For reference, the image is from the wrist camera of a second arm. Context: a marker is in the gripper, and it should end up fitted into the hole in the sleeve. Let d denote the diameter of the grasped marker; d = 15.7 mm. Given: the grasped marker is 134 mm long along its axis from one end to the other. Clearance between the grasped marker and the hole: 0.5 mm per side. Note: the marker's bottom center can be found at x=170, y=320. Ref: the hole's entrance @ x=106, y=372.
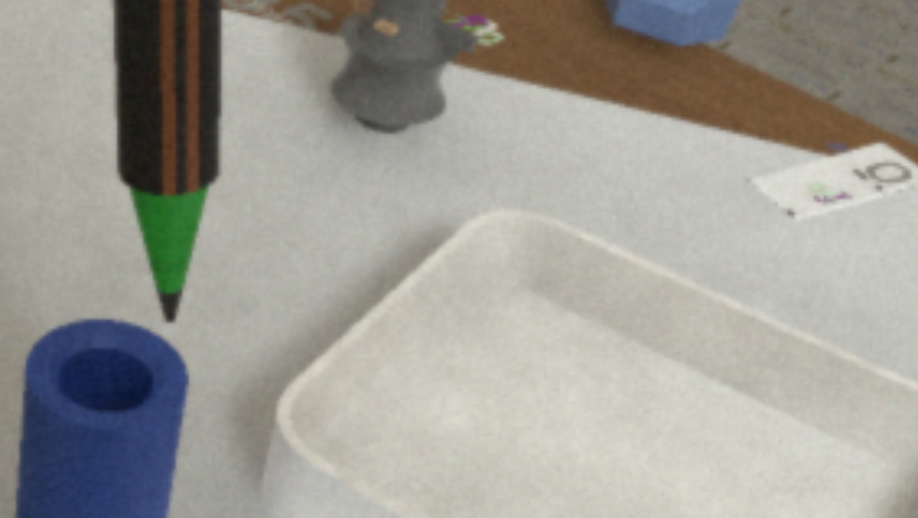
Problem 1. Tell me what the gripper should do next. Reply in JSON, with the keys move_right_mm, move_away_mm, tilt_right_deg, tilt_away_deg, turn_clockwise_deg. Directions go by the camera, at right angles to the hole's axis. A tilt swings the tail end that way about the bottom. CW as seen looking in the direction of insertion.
{"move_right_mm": -9.5, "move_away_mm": 4.9, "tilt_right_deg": 7, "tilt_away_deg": -6, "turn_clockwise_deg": 0}
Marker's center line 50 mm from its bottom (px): x=167, y=39
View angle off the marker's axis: 56 deg
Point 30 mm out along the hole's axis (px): x=122, y=236
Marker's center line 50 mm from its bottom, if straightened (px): x=207, y=57
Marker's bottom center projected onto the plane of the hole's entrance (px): x=159, y=398
